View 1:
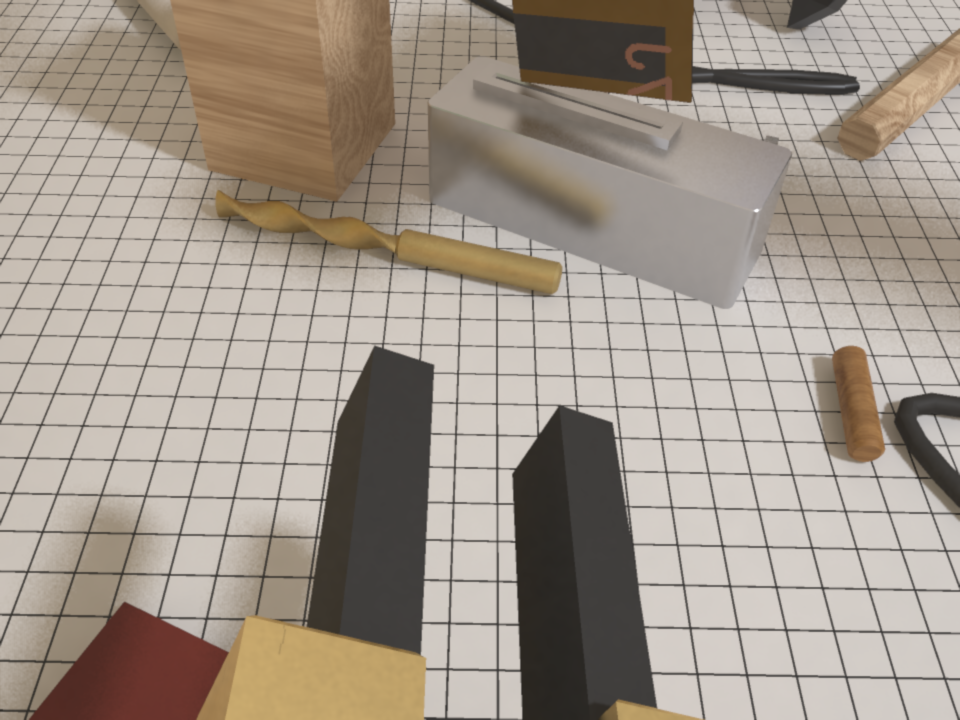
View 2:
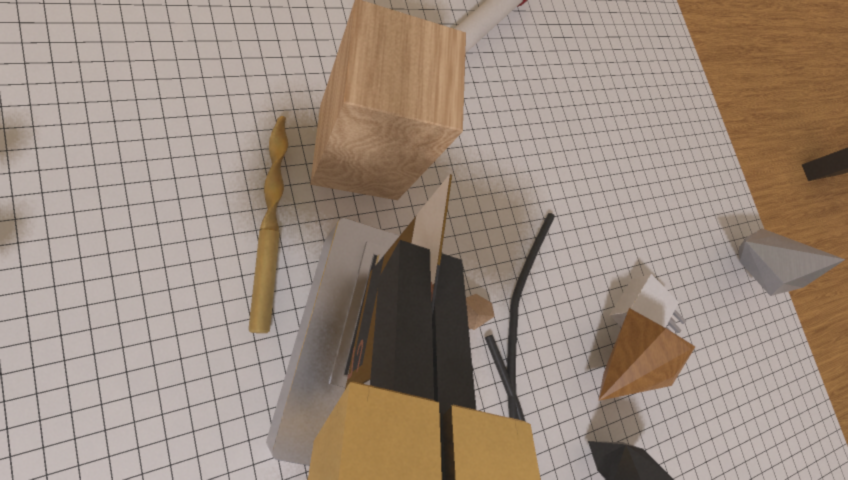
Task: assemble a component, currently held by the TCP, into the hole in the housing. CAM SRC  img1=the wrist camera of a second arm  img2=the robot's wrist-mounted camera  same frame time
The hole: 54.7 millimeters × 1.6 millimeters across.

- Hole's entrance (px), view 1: (575, 99)
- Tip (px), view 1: (602, 91)
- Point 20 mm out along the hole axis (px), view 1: (582, 38)
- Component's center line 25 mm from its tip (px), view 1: (598, 7)
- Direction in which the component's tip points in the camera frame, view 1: [0.13, 0.73, 0.67]
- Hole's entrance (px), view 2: (361, 312)
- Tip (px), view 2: (358, 329)
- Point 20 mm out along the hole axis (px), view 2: (373, 306)
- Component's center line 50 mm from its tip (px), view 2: (397, 292)
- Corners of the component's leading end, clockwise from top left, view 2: (369, 275), (371, 275), (346, 390), (344, 390)
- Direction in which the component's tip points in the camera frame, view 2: [-0.38, 0.41, 0.83]
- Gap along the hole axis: 5.8 mm
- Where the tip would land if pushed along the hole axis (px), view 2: (355, 330)
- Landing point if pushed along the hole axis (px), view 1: (600, 109)
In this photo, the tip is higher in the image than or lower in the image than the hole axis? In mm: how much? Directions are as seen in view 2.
Lower, 8.1 mm
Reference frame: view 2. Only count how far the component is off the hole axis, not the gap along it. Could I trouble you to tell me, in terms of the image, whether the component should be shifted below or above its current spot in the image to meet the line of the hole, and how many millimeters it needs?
Above, 8.1 mm
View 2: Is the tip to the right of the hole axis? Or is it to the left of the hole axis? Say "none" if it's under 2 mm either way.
Left
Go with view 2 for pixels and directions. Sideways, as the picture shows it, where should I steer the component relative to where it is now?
Further right
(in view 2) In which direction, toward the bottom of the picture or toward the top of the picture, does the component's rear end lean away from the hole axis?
Up
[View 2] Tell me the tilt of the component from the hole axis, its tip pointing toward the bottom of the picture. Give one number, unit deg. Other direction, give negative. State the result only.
10
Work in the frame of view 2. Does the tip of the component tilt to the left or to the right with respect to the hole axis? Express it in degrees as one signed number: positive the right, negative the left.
-2
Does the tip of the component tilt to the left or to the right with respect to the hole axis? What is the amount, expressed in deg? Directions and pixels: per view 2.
Left, 2 degrees
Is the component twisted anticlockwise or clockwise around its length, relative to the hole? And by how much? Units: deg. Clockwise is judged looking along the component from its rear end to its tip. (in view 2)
0 degrees
